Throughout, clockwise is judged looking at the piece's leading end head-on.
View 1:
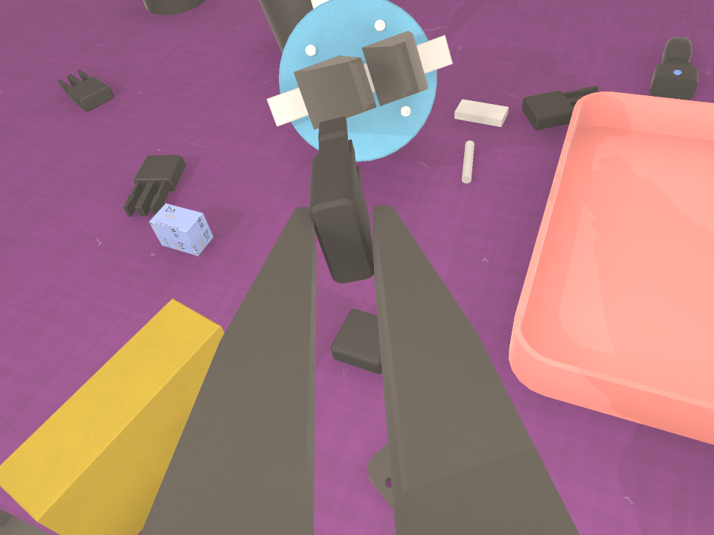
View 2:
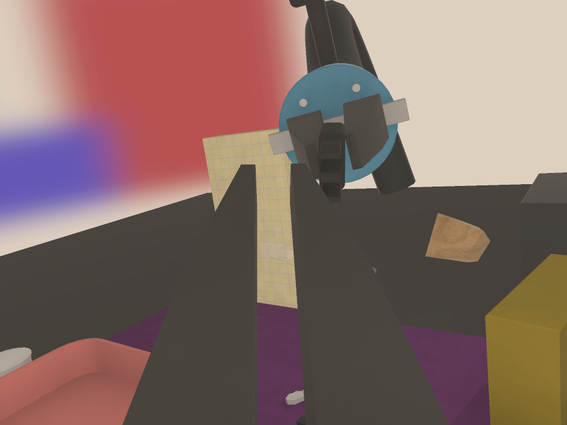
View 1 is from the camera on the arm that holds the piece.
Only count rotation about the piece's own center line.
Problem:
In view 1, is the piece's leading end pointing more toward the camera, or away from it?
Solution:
away

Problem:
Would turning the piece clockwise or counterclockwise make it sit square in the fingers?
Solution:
counterclockwise
